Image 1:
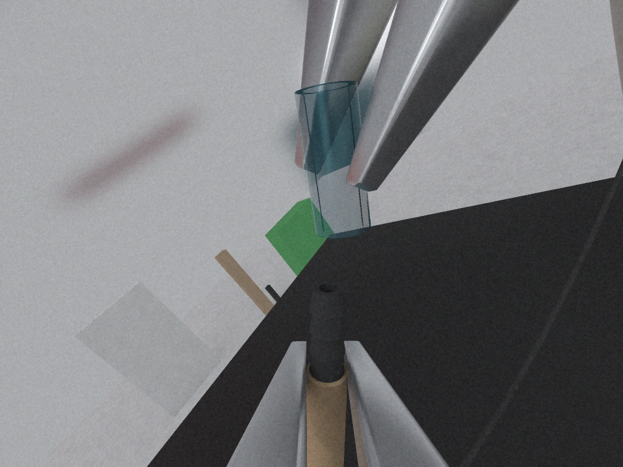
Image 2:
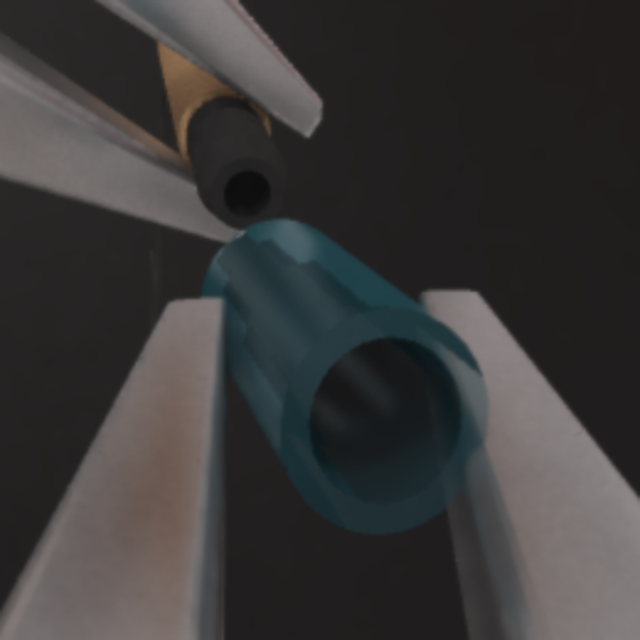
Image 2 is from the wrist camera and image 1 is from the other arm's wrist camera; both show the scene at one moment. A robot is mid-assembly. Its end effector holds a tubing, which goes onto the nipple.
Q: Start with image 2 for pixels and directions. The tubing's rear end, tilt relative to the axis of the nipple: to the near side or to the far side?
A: Near side
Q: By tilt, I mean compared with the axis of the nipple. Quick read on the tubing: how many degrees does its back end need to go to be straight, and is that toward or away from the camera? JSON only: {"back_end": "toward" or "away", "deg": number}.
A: {"back_end": "away", "deg": 6}
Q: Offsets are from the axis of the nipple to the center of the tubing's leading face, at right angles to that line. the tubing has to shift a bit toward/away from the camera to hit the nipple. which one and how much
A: toward, 6.1 mm
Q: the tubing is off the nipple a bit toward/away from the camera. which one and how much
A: away, 6.1 mm
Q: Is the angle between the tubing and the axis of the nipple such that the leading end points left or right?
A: Left
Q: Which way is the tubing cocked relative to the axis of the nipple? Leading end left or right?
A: Left
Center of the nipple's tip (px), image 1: (328, 288)
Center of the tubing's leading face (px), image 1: (343, 229)
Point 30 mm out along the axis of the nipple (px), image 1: (330, 184)
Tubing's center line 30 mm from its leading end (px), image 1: (329, 120)
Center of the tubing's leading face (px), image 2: (276, 296)
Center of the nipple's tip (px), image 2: (247, 194)
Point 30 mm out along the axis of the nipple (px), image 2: (283, 287)
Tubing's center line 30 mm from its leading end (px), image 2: (356, 386)
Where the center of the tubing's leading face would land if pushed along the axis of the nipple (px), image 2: (257, 244)
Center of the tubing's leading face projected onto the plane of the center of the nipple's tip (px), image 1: (341, 281)
